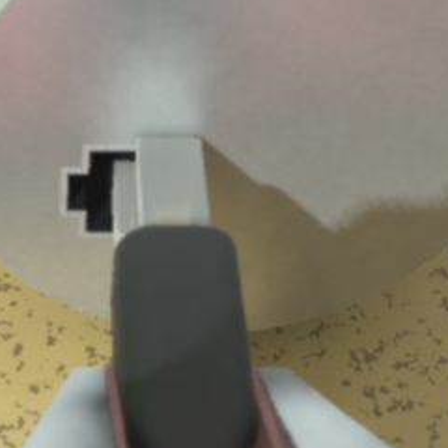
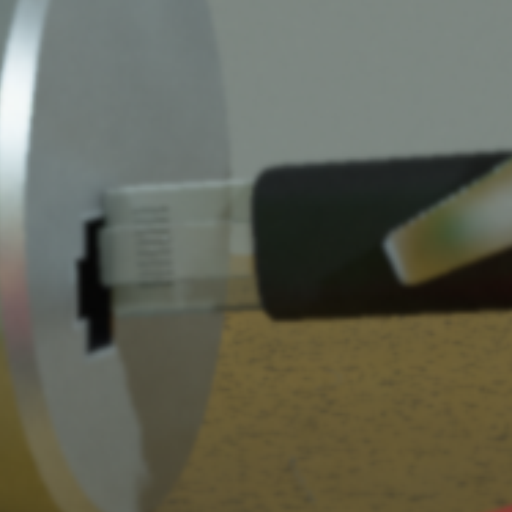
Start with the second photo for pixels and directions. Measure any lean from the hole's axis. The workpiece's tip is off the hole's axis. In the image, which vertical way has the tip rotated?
Down

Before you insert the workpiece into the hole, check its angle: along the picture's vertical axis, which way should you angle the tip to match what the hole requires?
Up

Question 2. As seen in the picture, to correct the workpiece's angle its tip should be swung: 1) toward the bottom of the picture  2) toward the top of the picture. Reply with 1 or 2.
2

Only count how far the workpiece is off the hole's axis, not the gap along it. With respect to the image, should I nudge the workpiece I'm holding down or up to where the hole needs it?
down

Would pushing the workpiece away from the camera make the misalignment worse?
Yes
